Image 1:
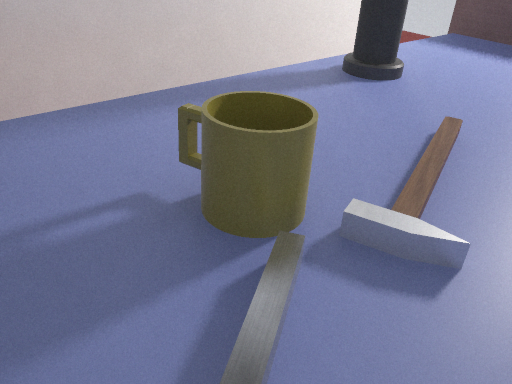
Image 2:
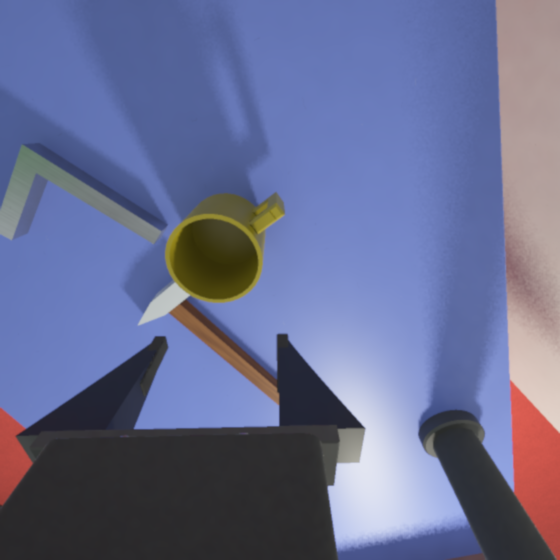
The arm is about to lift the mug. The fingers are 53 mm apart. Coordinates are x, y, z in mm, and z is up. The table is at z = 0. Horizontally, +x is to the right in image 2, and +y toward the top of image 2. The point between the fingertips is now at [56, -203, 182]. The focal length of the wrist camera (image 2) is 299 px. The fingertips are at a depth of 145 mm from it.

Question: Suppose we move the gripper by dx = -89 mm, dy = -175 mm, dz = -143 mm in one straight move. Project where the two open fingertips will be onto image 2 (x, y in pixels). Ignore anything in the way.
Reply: [156, 382] and [201, 381]

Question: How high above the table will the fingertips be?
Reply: 39 mm

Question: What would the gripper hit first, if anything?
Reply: Nothing
